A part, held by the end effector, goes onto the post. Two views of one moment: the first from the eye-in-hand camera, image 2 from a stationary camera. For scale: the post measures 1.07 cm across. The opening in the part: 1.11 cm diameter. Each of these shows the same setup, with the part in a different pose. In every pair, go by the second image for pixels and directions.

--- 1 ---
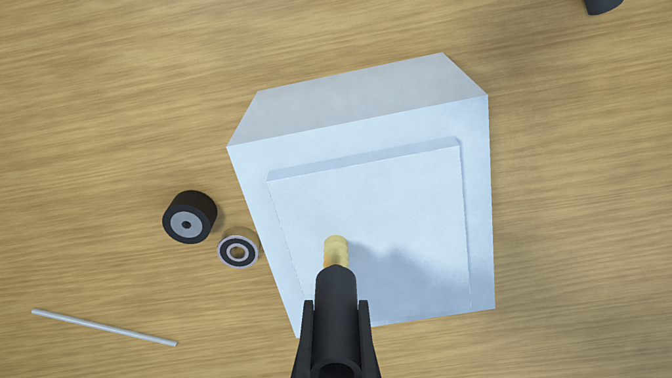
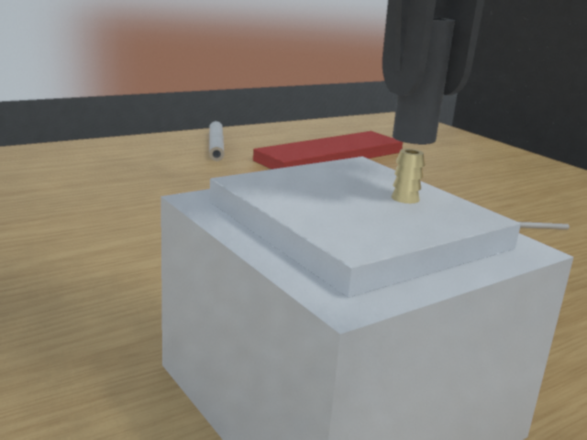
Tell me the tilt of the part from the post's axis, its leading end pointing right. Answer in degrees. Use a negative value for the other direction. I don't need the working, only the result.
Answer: 0
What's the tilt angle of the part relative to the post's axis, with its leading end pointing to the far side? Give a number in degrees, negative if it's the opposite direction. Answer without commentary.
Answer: 0

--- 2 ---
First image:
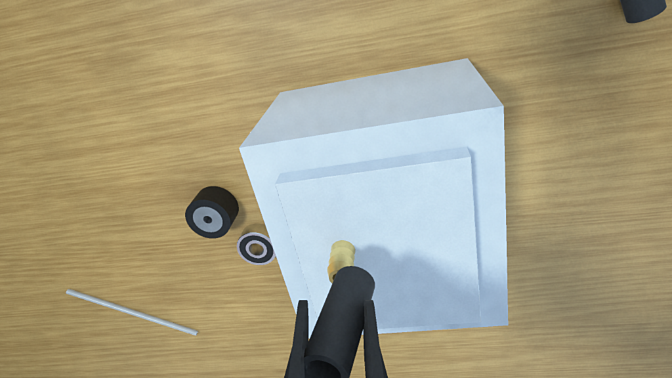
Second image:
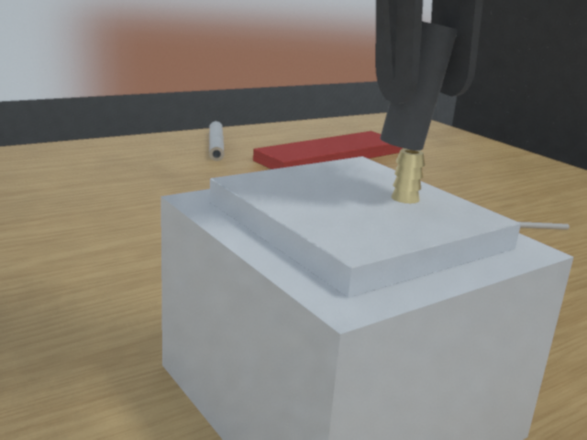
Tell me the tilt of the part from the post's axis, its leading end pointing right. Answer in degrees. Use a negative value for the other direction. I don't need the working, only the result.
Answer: -8
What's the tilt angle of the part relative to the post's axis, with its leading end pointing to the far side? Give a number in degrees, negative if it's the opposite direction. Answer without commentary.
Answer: -6

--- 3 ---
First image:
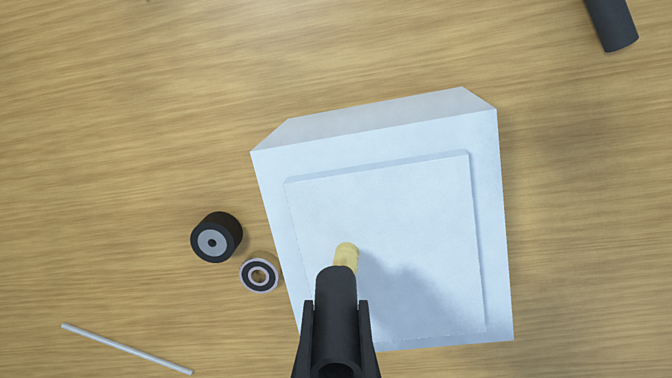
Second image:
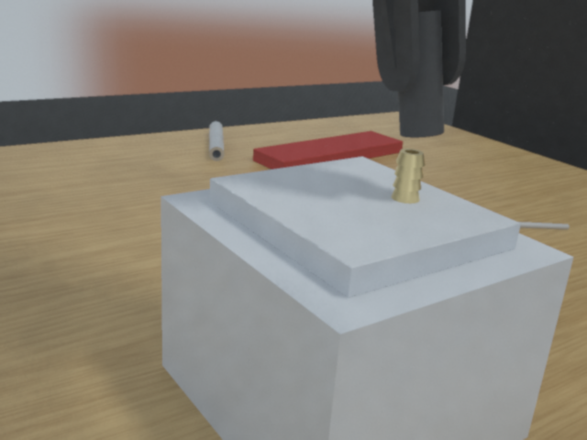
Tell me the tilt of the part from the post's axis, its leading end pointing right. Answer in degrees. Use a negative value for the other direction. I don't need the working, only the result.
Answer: 10
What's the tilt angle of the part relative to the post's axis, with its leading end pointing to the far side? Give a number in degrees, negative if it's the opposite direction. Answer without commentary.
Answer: -4

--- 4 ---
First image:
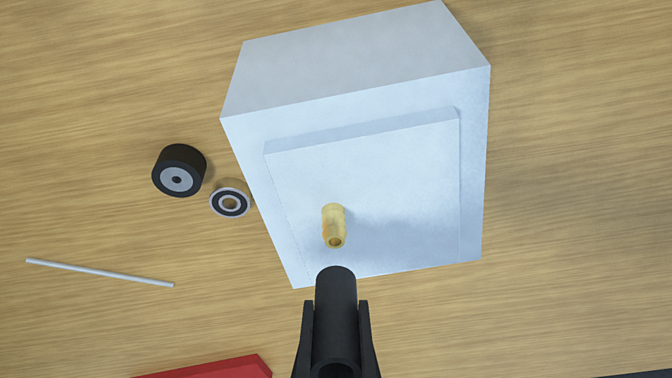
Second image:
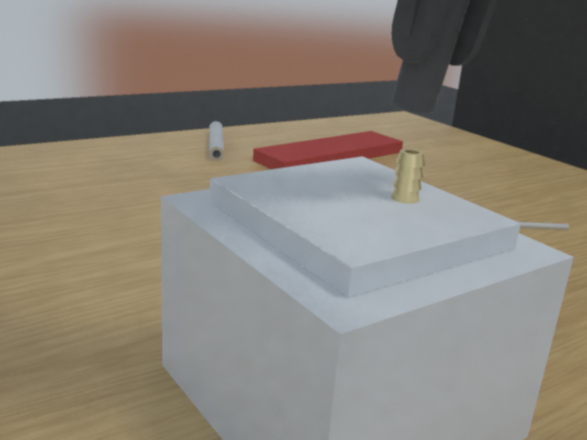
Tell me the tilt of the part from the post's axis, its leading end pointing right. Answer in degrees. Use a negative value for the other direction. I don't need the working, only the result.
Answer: -9
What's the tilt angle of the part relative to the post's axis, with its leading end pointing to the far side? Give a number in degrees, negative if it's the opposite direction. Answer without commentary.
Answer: 8
